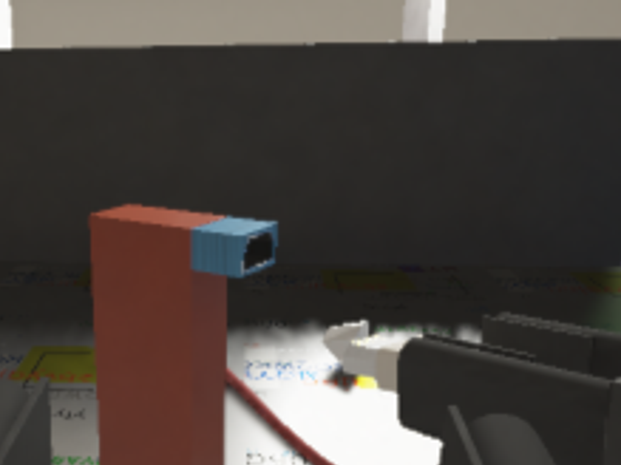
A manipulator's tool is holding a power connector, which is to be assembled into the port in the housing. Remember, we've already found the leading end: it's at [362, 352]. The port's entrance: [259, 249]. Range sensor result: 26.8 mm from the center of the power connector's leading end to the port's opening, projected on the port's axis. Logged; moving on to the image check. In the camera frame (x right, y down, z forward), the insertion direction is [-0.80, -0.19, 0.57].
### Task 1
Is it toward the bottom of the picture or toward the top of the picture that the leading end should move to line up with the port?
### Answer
up

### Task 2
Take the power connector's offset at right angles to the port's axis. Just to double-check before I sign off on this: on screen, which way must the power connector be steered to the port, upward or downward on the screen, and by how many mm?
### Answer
Upward, 23.6 mm

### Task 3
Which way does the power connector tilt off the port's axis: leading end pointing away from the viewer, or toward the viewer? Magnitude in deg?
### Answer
20 degrees away

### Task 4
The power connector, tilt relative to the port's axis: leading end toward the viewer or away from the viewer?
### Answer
away

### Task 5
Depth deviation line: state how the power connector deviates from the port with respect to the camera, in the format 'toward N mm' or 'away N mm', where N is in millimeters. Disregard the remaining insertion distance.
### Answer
away 22.7 mm

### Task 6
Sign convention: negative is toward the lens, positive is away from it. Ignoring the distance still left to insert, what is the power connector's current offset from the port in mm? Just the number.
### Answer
22.7

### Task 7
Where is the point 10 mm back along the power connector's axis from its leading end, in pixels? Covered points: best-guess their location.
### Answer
[389, 358]

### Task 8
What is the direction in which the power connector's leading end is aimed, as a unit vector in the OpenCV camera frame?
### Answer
[-0.56, -0.16, 0.81]

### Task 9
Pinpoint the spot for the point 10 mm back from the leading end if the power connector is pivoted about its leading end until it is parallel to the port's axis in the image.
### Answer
[395, 359]

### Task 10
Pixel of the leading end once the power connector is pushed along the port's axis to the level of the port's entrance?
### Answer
[279, 335]
